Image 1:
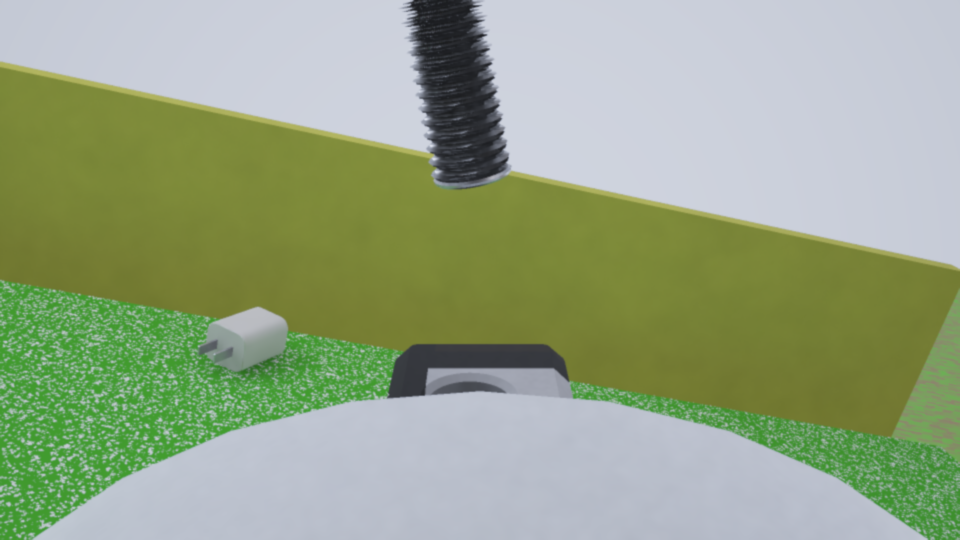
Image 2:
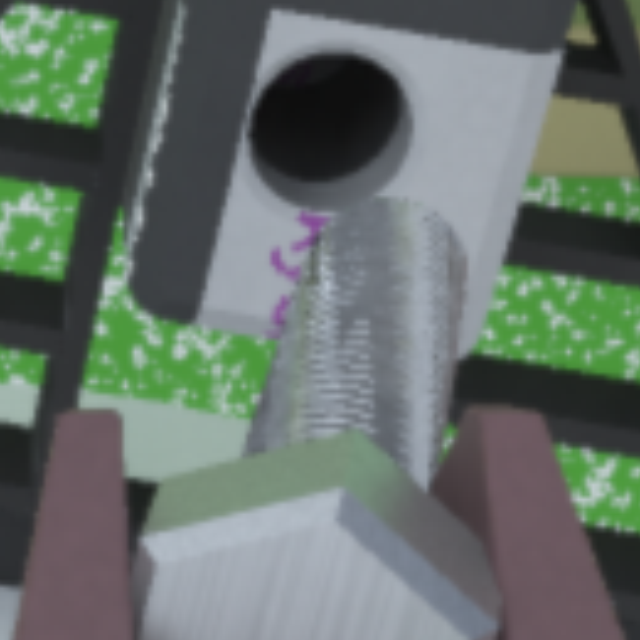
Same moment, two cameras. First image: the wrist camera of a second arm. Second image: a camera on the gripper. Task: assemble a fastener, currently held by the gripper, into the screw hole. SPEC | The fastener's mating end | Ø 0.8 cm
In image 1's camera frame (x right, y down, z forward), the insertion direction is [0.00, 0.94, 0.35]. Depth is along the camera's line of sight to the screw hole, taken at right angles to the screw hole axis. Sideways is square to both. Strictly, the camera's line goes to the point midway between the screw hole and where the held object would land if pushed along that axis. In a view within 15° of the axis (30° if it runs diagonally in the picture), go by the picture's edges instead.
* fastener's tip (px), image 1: x=472, y=177
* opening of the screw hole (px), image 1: x=469, y=395
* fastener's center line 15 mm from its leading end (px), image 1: x=444, y=20
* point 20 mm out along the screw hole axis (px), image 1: x=468, y=219
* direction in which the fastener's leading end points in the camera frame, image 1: [0.17, 0.92, 0.36]
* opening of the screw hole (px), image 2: x=330, y=135
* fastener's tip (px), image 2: x=384, y=273
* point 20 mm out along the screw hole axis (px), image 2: x=365, y=249
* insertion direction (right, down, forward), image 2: [0.09, -0.47, 0.88]
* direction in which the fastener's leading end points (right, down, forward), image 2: [0.26, -0.45, 0.85]
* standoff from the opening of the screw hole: 24.1 mm
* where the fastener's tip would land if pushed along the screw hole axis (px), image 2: x=340, y=133
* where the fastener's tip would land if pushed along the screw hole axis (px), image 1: x=473, y=394
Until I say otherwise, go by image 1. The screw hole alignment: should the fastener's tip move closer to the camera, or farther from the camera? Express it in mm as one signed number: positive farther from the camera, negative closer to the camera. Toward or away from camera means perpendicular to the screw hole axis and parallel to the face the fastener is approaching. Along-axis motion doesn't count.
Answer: -0.2
